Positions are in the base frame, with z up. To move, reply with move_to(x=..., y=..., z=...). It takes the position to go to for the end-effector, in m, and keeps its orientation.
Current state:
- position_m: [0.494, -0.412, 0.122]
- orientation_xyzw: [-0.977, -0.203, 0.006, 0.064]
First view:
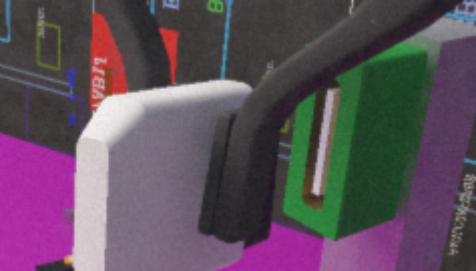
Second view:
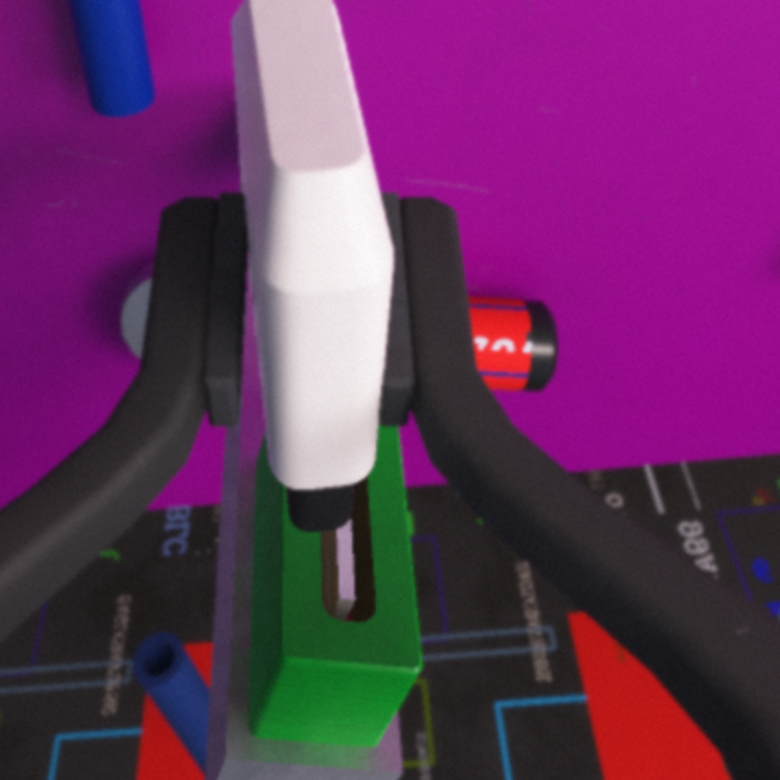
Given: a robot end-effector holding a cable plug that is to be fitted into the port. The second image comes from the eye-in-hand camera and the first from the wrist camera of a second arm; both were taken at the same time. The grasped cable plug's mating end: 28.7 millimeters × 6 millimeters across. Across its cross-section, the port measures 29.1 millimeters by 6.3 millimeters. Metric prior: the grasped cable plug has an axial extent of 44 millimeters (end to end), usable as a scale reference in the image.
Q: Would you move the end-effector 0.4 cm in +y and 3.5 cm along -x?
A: move_to(x=0.459, y=-0.408, z=0.122)

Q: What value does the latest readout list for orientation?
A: [-0.977, -0.203, 0.006, 0.064]
